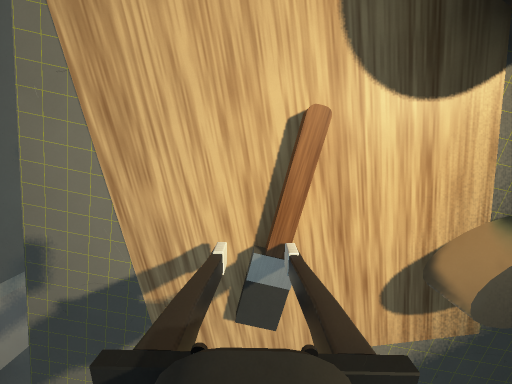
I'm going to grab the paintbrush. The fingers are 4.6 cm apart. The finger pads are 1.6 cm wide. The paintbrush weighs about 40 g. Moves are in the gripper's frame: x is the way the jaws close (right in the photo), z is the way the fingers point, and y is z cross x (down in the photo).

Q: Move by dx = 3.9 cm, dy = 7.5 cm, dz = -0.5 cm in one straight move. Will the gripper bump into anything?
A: No.
